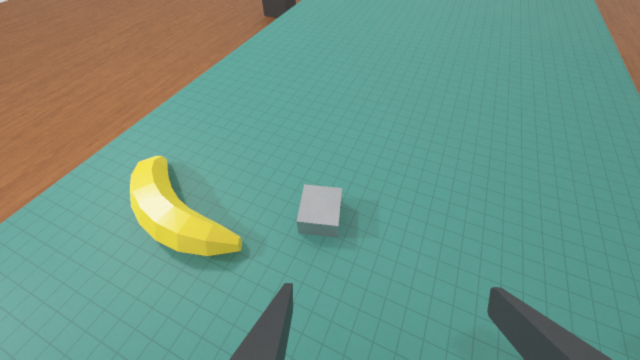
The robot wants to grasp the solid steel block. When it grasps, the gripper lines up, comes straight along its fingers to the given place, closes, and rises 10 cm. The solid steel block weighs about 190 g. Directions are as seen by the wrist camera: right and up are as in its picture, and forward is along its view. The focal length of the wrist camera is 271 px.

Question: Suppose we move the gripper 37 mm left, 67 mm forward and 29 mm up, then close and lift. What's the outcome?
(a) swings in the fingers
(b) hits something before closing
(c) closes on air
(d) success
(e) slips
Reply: c
